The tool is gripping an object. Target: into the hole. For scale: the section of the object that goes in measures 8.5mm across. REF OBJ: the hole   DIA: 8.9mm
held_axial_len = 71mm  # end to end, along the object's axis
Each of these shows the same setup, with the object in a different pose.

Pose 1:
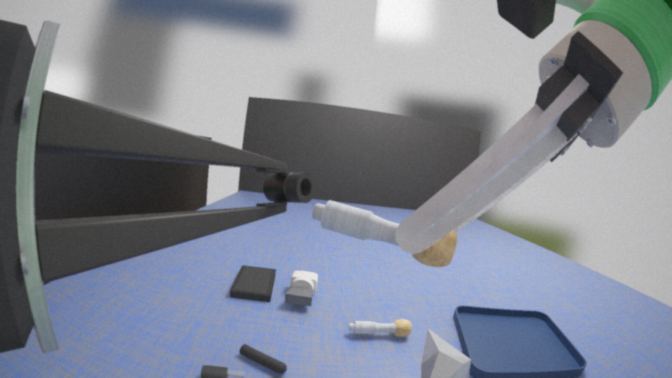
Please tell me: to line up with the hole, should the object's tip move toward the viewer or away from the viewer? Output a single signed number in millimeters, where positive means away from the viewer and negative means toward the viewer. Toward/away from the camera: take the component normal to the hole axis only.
-4.9
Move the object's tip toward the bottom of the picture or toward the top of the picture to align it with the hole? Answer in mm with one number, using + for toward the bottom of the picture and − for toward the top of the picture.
-11.8
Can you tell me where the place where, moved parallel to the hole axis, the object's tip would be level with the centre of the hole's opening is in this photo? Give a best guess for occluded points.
(311, 210)
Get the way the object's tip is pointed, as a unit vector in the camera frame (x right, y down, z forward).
[-0.93, -0.25, 0.27]

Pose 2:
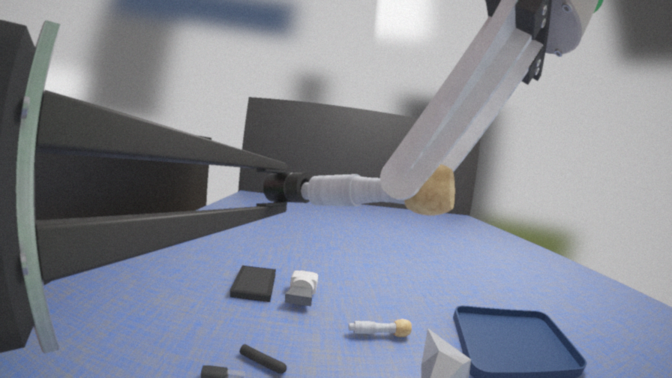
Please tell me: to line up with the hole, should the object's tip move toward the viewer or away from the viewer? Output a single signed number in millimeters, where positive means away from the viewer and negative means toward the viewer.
0.3
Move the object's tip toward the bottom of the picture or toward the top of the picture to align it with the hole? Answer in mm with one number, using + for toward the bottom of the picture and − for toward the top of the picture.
-1.7
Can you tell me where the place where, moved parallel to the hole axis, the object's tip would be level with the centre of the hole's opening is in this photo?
(305, 191)
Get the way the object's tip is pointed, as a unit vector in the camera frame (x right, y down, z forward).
[-0.86, 0.01, 0.51]

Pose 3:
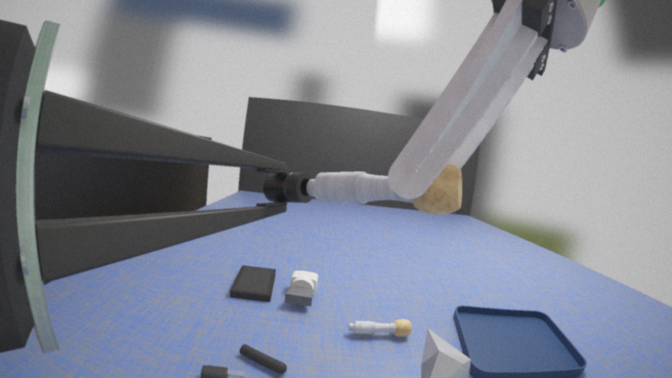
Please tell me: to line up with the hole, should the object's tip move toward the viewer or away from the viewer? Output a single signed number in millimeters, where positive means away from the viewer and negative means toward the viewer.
0.0
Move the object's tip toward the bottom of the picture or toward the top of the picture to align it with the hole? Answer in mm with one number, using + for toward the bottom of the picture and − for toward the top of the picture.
0.0
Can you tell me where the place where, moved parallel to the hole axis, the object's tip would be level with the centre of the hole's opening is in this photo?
(306, 187)
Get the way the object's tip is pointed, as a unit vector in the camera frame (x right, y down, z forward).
[-0.86, -0.01, 0.51]

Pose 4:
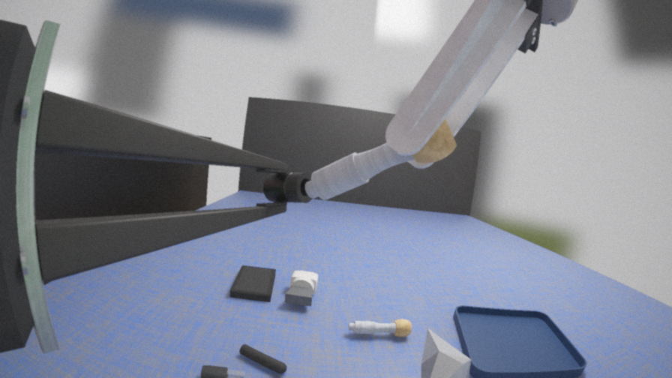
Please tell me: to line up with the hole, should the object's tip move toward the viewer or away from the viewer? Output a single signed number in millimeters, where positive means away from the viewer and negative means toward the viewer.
2.4
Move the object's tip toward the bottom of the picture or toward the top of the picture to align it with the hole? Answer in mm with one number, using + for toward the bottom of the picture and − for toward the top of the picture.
-1.4
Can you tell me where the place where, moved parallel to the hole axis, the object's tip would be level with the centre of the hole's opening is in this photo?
(303, 190)
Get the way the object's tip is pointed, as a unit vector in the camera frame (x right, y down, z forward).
[-0.84, 0.36, 0.41]

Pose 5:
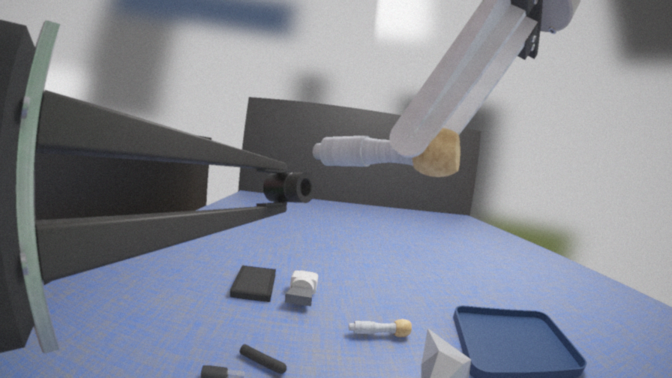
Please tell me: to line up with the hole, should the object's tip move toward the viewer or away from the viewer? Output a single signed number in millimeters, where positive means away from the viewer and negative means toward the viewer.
-8.3
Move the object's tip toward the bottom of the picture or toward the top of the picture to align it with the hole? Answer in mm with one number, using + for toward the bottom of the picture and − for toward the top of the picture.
18.2
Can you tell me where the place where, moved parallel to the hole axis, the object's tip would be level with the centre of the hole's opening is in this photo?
(313, 151)
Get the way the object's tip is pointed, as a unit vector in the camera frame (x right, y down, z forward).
[-0.86, -0.06, 0.51]

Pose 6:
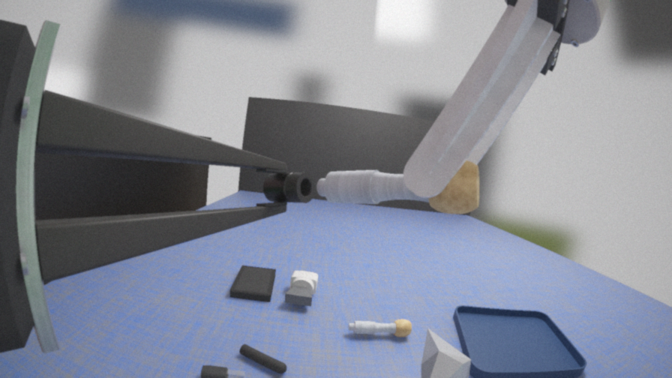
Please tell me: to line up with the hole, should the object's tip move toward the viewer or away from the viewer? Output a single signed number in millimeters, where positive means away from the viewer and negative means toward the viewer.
2.1
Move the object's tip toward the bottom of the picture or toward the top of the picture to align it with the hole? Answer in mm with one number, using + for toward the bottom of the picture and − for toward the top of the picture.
0.1
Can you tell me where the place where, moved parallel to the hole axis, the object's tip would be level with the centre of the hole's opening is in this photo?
(303, 187)
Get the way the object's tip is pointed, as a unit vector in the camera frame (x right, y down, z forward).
[-0.85, 0.00, 0.53]

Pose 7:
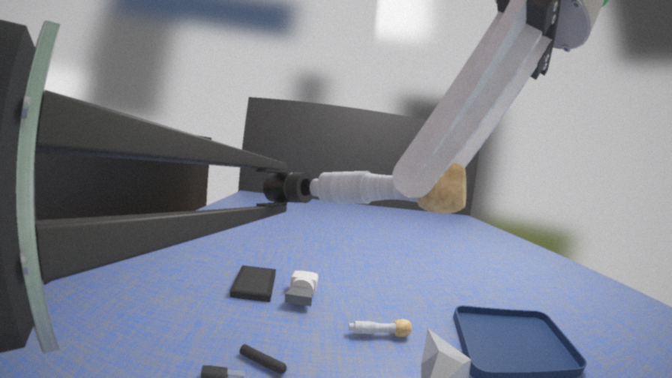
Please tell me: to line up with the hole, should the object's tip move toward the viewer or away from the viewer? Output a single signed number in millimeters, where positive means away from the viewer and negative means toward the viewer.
0.0
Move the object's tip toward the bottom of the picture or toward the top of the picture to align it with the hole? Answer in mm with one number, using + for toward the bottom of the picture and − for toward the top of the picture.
0.0
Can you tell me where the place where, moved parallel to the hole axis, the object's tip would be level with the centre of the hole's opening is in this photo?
(306, 187)
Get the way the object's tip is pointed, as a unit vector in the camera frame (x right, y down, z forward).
[-0.86, 0.00, 0.51]

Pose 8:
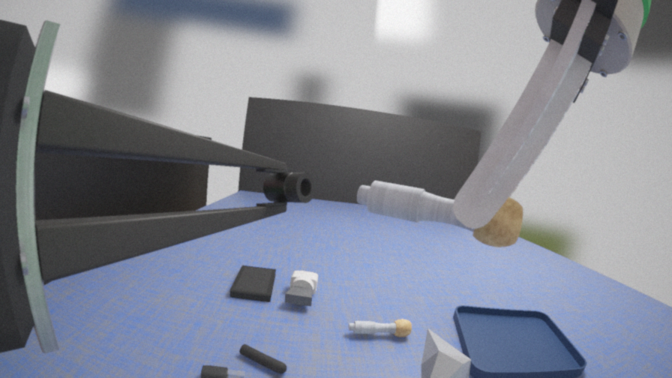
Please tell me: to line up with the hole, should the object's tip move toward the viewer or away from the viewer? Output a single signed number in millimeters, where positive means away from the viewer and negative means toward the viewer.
-2.4
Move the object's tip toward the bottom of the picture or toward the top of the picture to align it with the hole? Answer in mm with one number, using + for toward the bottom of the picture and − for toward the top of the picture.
-3.1
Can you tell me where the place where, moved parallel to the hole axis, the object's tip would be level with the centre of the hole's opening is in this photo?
(308, 193)
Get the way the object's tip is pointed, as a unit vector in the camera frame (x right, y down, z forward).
[-0.88, -0.17, 0.44]
